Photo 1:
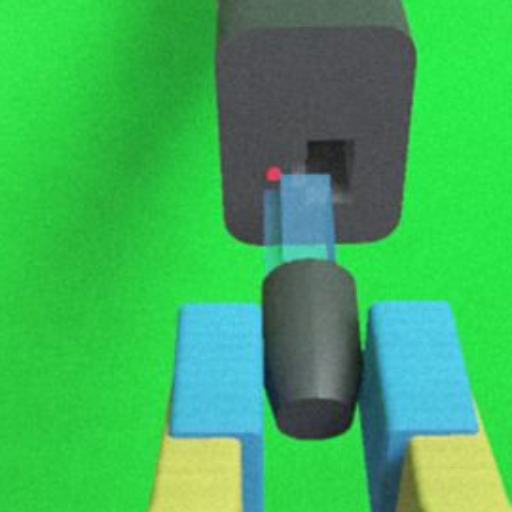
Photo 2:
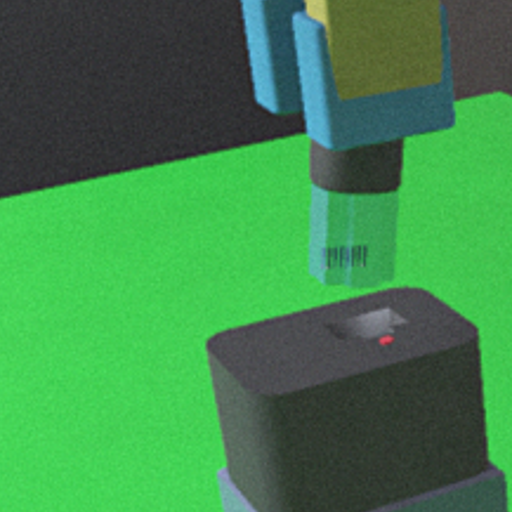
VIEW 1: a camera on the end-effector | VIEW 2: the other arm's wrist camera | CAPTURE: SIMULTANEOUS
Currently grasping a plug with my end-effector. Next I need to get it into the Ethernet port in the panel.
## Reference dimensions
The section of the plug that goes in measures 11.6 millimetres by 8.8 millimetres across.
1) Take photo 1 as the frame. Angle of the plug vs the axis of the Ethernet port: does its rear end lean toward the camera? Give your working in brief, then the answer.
Tip at (303, 201)
30 mm back along its center line: (313, 393)
If it were straight, that would be at (315, 368)
The difference has a component of 27.6 px away from the camera
At about 5.62 px/mm, that's 27.6 / 5.62 = 4.9 mm
Its rear end leans asin(4.9 / 30) = 9° that way, so its tip points toward the camera
Final answer: no

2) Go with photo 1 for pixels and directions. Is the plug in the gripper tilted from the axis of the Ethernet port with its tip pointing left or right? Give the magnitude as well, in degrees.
right, 1 degree

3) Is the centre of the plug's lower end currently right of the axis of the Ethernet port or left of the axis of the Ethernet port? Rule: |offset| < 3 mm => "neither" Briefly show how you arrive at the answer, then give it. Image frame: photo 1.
Tip at (303, 201), Ethernet port at (330, 172)
Gap along the axis ≈ 10.5 mm
Pushed straight in, it lands at (300, 156)
Its miss has a component of 28.3 px left
Scale that way ≈ 6.7 px/mm
Offset = 28.3 / 6.7 = 4.2 mm
Final answer: left

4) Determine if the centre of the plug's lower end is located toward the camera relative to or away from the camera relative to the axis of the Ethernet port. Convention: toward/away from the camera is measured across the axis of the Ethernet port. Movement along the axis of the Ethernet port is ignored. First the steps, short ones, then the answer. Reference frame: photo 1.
Photo 1: tip at (303, 201), Ethernet port at (330, 172)
Photo 2: tip at (351, 277), Ethernet port at (365, 323)
Let g be the gap along the axis, d the offset away from photo 1's camera, and s the offset to the right in photo 1
s ≈ -4.2 mm
In photo 1 it looks 3.6 mm out along the axis: 0.61 g + 0.79 d + 0.02 s = 3.6
In photo 2 it looks 7.4 mm out along the axis: 0.92 g + 0.18 d + 0.36 s = 7.4
Solving: g = 10.3 mm, d = -3.3 mm
Final answer: toward
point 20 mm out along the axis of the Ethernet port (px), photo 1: (340, 263)
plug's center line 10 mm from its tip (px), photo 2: (354, 215)
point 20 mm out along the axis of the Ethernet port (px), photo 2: (350, 207)
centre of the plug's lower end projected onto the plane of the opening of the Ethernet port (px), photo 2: (359, 337)
